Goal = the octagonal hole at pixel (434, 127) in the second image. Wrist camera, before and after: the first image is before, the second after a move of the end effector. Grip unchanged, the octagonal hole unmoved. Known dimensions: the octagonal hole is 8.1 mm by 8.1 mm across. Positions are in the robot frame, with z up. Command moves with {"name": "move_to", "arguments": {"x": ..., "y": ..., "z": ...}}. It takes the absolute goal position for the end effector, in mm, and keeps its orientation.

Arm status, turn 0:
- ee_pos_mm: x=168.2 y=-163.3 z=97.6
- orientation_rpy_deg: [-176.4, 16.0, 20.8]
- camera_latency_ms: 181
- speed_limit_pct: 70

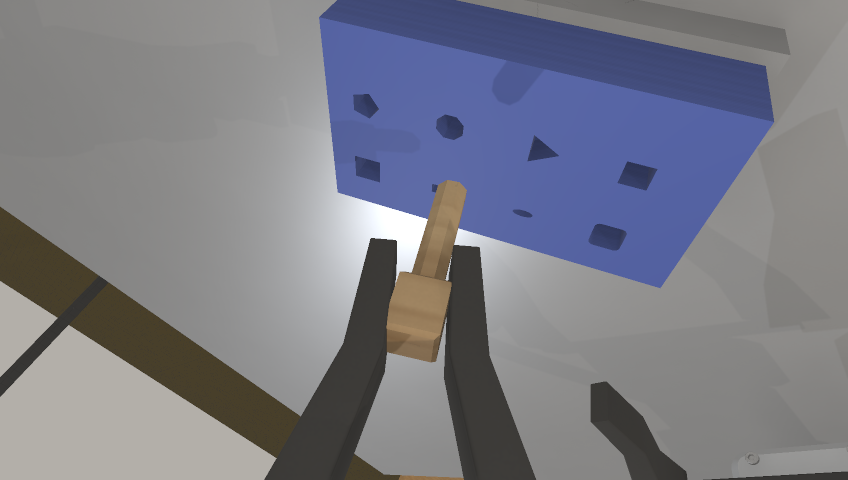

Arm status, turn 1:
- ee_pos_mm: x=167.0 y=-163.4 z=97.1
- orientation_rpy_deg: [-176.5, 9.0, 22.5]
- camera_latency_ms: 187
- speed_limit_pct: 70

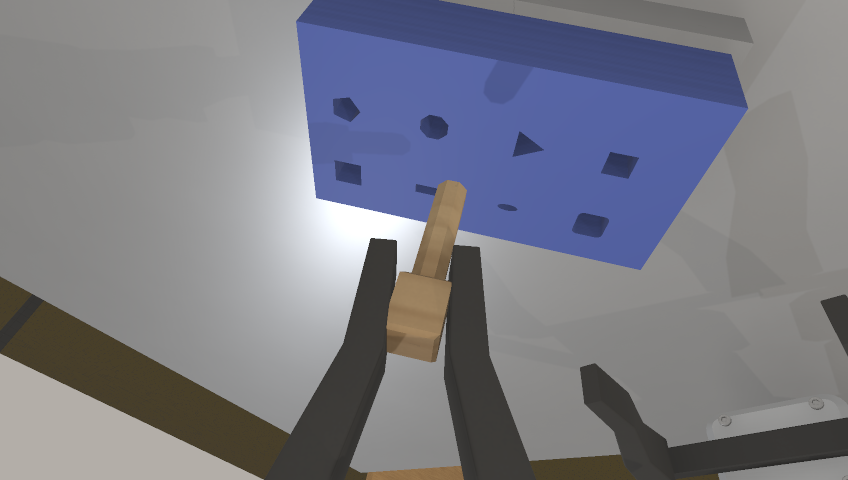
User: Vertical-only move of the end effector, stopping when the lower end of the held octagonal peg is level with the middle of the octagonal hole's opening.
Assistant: {"name": "move_to", "arguments": {"x": 167.0, "y": -163.4, "z": 77.9}}

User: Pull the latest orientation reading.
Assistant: [-176.5, 9.0, 22.5]

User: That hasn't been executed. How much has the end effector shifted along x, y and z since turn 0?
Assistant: x=-1.2 y=-0.1 z=-0.5
